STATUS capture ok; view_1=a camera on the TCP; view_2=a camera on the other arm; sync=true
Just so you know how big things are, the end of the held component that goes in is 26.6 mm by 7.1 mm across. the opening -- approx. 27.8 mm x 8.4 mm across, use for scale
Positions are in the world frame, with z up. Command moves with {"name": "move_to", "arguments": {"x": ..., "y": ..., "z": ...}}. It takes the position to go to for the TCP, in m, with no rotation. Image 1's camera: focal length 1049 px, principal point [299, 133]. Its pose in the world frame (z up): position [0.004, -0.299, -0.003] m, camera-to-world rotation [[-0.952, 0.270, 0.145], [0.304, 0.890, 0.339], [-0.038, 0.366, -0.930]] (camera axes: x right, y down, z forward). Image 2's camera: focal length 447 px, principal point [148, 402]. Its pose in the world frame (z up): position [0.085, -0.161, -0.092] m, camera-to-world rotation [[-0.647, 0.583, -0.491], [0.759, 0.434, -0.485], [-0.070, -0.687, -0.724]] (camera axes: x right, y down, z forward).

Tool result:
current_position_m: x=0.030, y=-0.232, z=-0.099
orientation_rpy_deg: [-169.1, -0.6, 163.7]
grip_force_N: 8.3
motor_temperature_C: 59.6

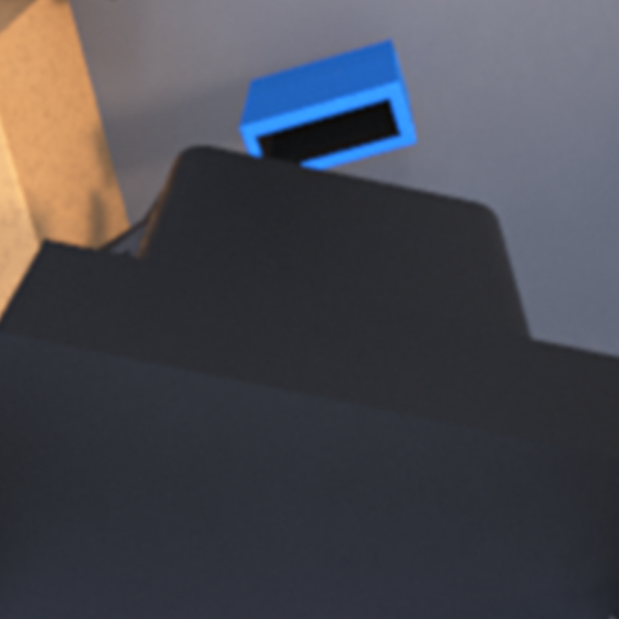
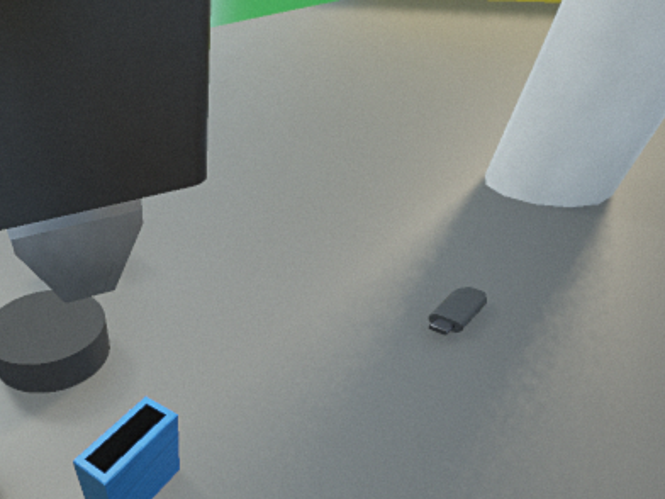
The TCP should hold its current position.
{"name": "move_to", "arguments": {"x": 0.030, "y": -0.232, "z": -0.099}}
